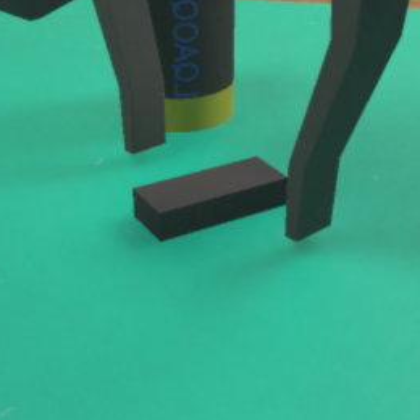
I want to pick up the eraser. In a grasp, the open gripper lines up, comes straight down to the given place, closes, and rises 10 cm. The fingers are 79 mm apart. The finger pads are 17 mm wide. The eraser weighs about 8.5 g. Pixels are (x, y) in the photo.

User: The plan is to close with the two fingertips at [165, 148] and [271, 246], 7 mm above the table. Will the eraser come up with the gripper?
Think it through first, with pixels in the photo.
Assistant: Way in: clear.
The fingers overlap it by 4 mm from their tips.
Width at the pads: 20 mm
Once gripped, the pads press on it head-on.
Weight: about 8.5 g
Center of mass: [211, 196], 0 mm horizontally from the middle of where it's gripped
The pads can hold that.
Answer: Yes.
